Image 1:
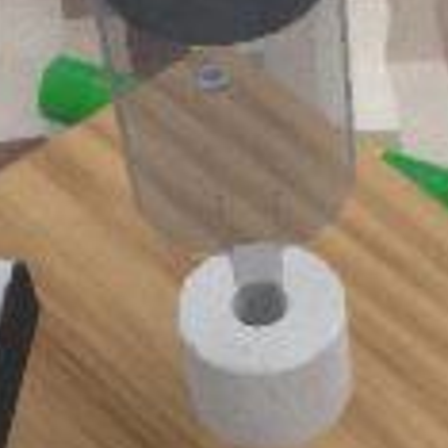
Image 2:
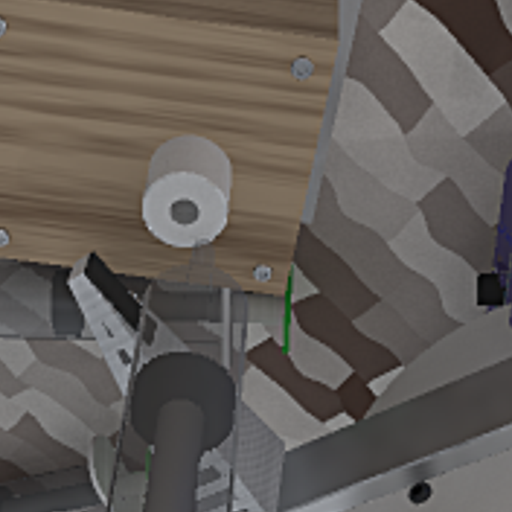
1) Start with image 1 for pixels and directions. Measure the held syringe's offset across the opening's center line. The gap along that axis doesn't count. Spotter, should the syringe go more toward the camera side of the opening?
No
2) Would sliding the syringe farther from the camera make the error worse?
No
